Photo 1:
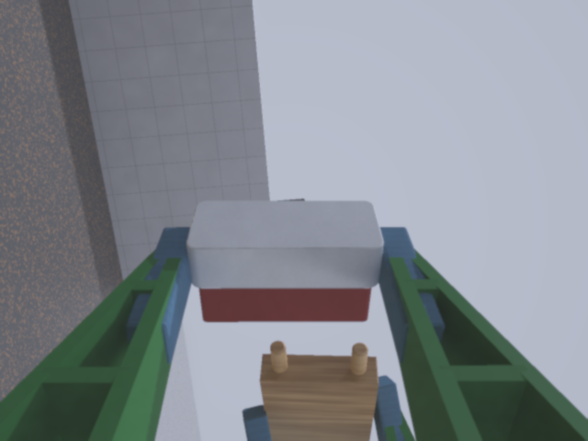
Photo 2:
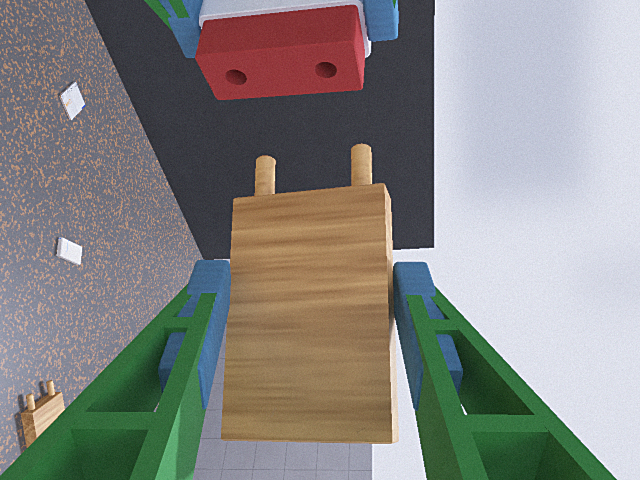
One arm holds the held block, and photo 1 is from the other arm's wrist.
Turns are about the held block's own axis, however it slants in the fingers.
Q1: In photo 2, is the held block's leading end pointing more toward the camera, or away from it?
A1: Away
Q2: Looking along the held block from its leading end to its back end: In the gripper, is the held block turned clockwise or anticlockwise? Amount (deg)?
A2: Clockwise, 16.2 degrees
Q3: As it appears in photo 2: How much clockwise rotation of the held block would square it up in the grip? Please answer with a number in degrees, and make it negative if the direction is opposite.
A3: 16.2
